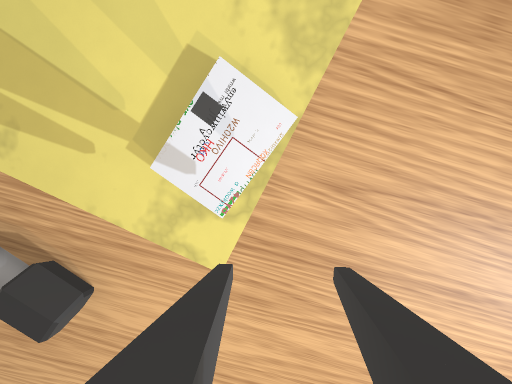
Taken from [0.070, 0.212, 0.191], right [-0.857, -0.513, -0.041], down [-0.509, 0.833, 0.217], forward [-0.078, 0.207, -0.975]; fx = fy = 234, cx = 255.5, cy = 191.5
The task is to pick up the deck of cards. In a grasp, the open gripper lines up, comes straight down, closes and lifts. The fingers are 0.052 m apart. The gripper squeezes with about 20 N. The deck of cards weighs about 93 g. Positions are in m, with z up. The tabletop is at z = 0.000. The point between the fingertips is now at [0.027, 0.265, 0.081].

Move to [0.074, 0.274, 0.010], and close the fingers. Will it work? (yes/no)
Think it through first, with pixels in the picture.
Open fingertips: [189, 203] and [253, 205]
Their height above the table: 0.010 m
Way in: clear.
The fingers overlap it by 0.008 m from their tips.
They meet a corner or a slope.
That's too steep for friction to hold.
Answer: no

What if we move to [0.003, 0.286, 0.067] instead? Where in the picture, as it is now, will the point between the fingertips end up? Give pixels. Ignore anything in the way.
[297, 304]

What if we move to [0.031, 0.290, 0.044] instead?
[255, 269]

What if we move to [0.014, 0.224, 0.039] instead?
[328, 199]

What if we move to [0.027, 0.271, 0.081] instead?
[276, 280]

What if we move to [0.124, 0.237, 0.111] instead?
[89, 120]

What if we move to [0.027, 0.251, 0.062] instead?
[293, 235]
